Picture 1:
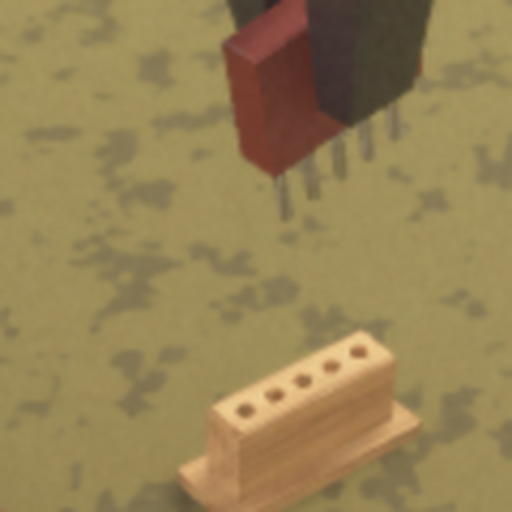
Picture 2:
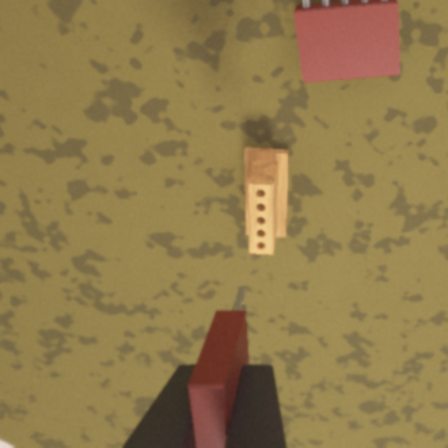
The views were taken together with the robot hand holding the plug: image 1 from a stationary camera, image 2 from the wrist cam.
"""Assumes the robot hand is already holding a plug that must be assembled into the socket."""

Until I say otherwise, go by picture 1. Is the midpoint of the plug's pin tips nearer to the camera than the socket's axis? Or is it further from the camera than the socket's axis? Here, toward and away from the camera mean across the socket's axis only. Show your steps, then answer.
Picture 1: leading end at [341, 176], socket at [302, 380]
Picture 2: leading end at [244, 324], socket at [260, 220]
Let g be the gap along the axis, d the offset away from picture 1's camera, and s the offset to the right in picture 1
s ≈ 3.1 mm
In picture 1 it looks 18.7 mm out along the axis: 0.77 g + 0.64 d - 0.01 s = 18.7
In picture 2 it looks 1.2 mm across the axis (right is positive): 0.86 d - 0.5 s = 1.2
Solving: g = 21.7 mm, d = 3.2 mm
Answer: further
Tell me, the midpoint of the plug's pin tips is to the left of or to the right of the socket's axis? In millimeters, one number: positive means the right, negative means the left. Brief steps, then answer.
Leading end at [341, 176], socket at [302, 380]
Gap along the axis ≈ 21.9 mm
Pushed straight in, it lands at [335, 360]
Its miss has a component of 32.0 px to the right
Scale that way ≈ 10.34 px/mm
Offset = 32.0 / 10.34 = 3.1 mm
Answer: 3.1
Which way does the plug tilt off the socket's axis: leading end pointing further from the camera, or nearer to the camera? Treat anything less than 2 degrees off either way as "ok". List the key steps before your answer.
Leading end at [341, 176]
10 mm back along its center line: [330, 94]
If it were straight, that would be at [345, 85]
The difference has a component of 8.3 px nearer to the camera
At about 6.07 px/mm, that's 8.3 / 6.07 = 1.4 mm
Its rear end leans asin(1.4 / 10) = 8° that way, so its leading end points further from the camera
Answer: further
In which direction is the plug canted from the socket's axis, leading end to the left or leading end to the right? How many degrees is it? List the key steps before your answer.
Leading end at [341, 176]
10 mm back along its center line: [330, 94]
If it were straight, that would be at [345, 85]
The difference has a component of 14.2 px to the left
At about 11.15 px/mm, that's 14.2 / 11.15 = 1.3 mm
Its rear end leans asin(1.3 / 10) = 7° that way, so its leading end points to the right
Answer: right, 7 degrees
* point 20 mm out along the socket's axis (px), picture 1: [307, 211]
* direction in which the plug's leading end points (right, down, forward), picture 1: [0.10, 0.75, 0.65]
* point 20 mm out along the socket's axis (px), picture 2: [243, 297]
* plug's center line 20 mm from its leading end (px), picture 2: [213, 434]
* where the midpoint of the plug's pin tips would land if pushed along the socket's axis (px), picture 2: [262, 236]
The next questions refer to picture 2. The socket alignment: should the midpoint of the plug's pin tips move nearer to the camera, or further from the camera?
nearer
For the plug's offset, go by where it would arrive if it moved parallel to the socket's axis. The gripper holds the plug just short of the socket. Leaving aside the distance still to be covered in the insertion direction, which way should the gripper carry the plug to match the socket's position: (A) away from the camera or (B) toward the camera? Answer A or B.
B
